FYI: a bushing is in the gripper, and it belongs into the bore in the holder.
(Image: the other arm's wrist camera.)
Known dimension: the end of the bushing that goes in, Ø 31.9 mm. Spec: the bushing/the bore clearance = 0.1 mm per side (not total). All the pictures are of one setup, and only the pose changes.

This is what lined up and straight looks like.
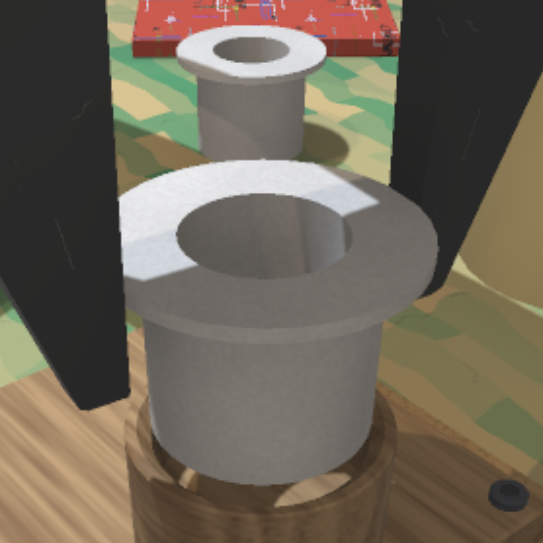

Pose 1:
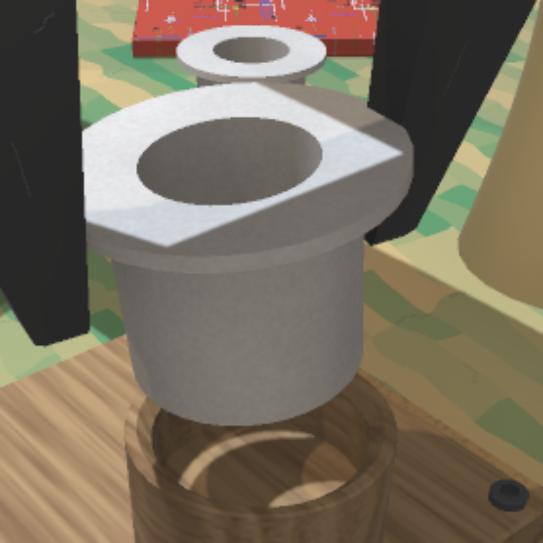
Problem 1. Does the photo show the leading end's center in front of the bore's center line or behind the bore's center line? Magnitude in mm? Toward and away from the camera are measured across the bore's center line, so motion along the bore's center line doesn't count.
behind, 0.9 mm
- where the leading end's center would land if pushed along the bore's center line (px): (246, 418)

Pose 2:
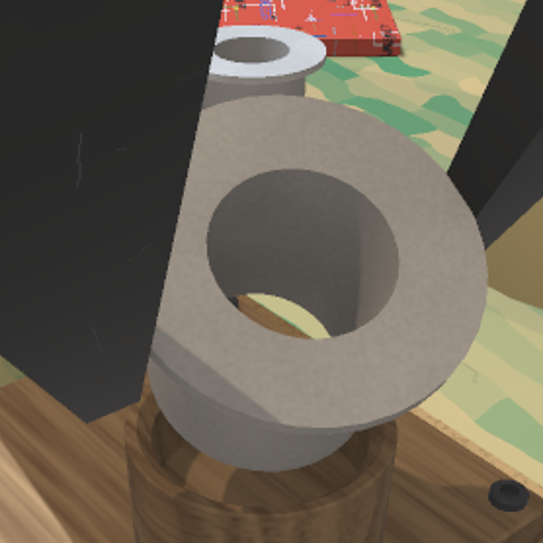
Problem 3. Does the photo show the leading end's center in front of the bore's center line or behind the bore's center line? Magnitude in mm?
behind, 0.1 mm
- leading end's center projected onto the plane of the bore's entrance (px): (260, 421)

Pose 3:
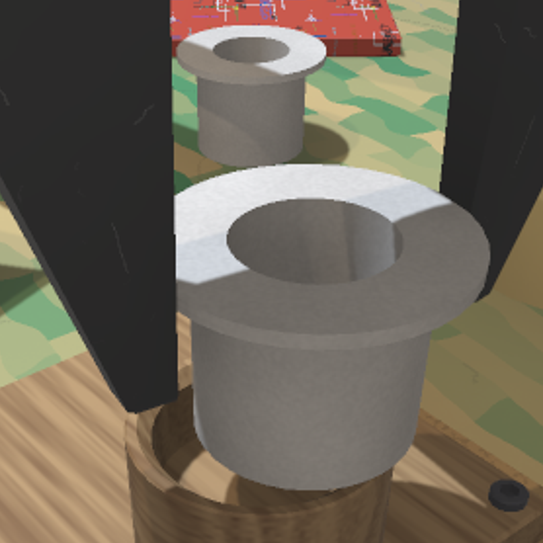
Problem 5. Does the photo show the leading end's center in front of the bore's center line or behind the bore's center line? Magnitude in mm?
in front, 0.3 mm
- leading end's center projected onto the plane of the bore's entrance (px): (304, 424)

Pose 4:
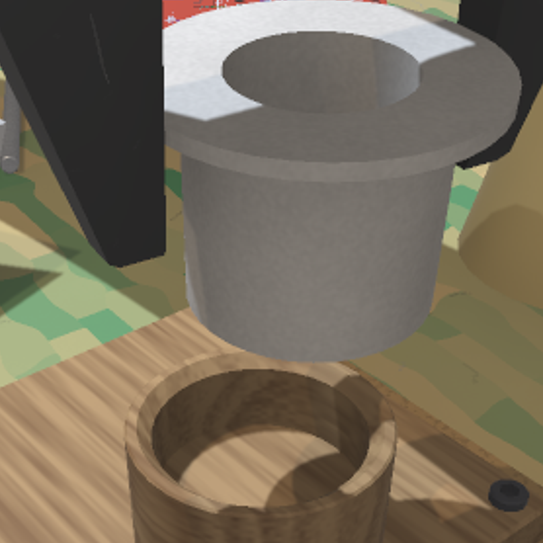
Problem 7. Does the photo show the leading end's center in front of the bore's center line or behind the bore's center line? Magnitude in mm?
0.0 mm
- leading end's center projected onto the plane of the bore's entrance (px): (301, 423)

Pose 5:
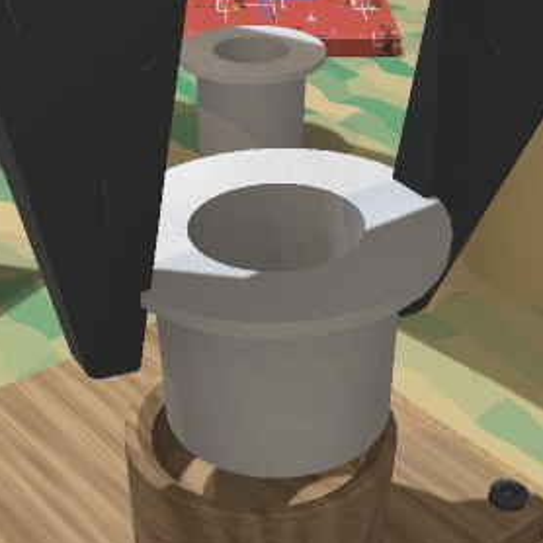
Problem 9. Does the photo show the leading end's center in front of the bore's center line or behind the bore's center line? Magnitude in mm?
behind, 0.4 mm
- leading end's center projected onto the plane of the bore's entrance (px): (276, 420)
